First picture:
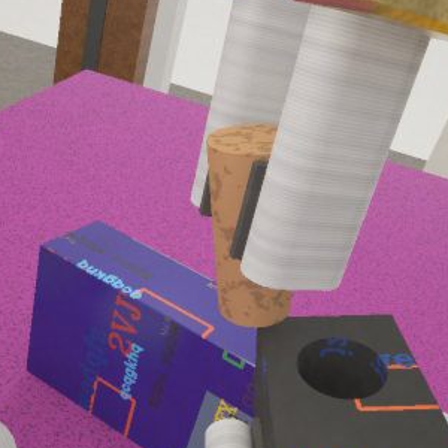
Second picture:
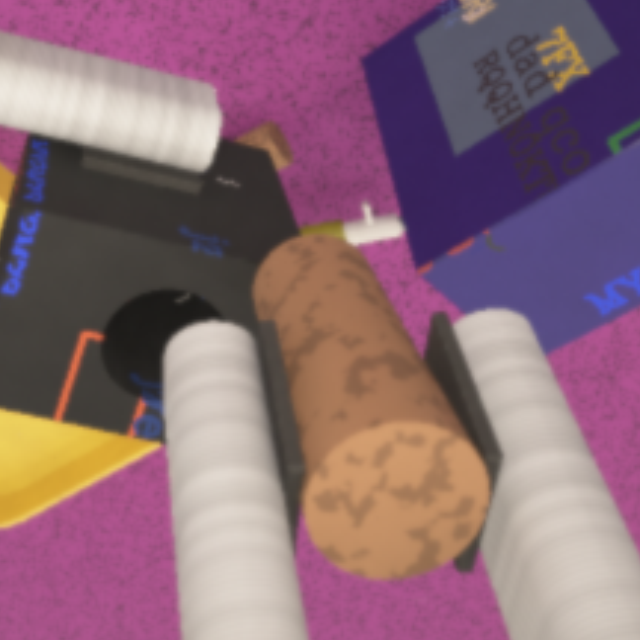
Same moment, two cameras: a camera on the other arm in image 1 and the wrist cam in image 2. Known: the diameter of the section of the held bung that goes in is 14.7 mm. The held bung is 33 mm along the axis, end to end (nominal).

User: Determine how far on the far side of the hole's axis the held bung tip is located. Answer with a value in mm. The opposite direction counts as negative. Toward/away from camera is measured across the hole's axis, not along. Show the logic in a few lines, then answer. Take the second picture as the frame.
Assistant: The second picture: leading end at [314, 289], hole at [165, 346]
The first picture: leading end at [254, 304], hole at [341, 366]
Let g be the gap along the axis, d the offset away from the second picture's camera, and s the offset to the right in the second picture
s ≈ 18.4 mm
In the second picture it looks -4.2 mm out along the axis: 0.58 g + 0.81 d - 0.1 s = -4.2
In the first picture it looks -17.6 mm across the axis (right is positive): 0.68 d - 0.74 s = -17.6
Solving: g = 4.1 mm, d = -5.9 mm
So: -5.9
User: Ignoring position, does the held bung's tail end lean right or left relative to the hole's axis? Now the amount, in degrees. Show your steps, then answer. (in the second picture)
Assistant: Leading end at [314, 289]
30 mm back along its center line: [387, 478]
If it were straight, that would be at [386, 484]
The difference has a component of 2.6 px right
At about 11.65 px/mm, that's 2.6 / 11.65 = 0.2 mm
Its tail end leans asin(0.2 / 30) = 0° that way
So: 0°
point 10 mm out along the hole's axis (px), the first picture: [347, 320]
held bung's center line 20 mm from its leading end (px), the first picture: [254, 210]
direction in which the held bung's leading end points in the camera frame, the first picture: [0.03, 0.86, 0.51]
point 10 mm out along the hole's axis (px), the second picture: [171, 402]
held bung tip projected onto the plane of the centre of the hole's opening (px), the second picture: [306, 269]
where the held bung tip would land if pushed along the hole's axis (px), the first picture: [254, 322]
